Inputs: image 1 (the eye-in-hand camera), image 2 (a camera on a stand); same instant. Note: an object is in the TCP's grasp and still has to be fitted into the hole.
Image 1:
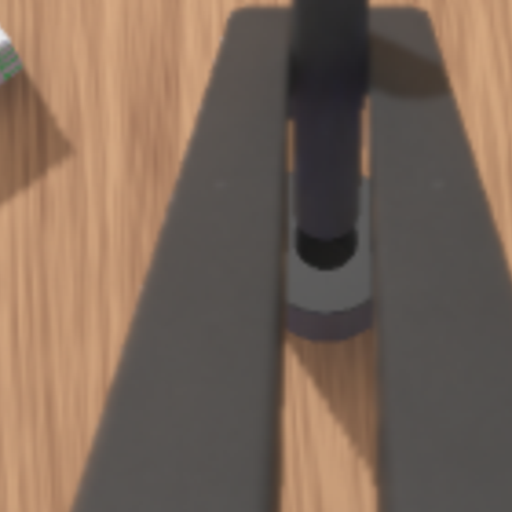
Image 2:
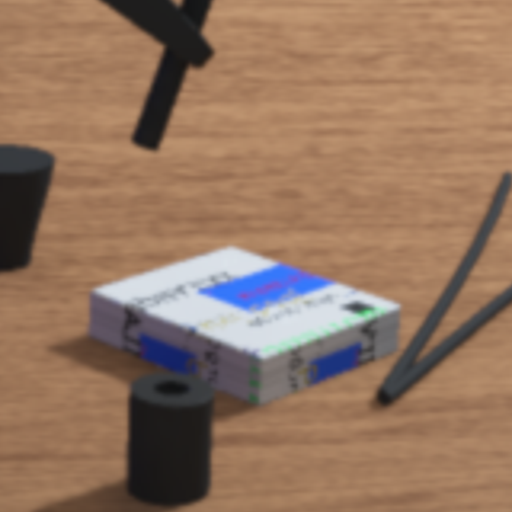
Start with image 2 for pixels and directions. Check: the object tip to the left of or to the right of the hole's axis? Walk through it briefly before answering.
Tip at [144, 145], hole at [171, 388]
Gap along the axis ≈ 58.1 mm
Pushed straight in, it lands at [135, 389]
Its miss has a component of 35.8 px left
Scale that way ≈ 4.35 px/mm
Offset = 35.8 / 4.35 = 8.2 mm
Answer: left
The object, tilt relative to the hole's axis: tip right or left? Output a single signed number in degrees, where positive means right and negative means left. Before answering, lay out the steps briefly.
Tip at [144, 145]
30 mm back along its center line: [189, 21]
If it were straight, that would be at [149, 14]
The difference has a component of 41.0 px right
At about 4.52 px/mm, that's 41.0 / 4.52 = 9.1 mm
Its back end leans asin(9.1 / 30) = 18° that way, so its tip points left
Answer: -18
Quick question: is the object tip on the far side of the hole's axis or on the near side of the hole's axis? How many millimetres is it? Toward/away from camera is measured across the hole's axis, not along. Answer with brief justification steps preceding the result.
Tip at [144, 145], hole at [171, 388]
Gap along the axis ≈ 58.1 mm
Pushed straight in, it lands at [135, 389]
Its miss has a component of 2.3 px to the near side
Scale that way ≈ 1.73 px/mm
Offset = 2.3 / 1.73 = 1.3 mm
Answer: near side, 1.3 mm
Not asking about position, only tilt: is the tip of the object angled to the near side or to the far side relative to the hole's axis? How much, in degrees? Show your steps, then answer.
If it were straight, the object would be seen about 74° from end-on
It's seen about 77° from end-on
Its back end leans 77 - 74 = 3° to the far side, so its tip points to the near side
Answer: near side, 3°
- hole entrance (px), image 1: [326, 238]
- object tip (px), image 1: [326, 209]
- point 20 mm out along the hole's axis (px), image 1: [325, 206]
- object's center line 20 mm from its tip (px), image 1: [328, 100]
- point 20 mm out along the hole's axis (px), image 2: [175, 306]
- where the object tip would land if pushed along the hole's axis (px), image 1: [326, 303]
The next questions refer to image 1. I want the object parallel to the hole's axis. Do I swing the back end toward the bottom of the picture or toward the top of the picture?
down
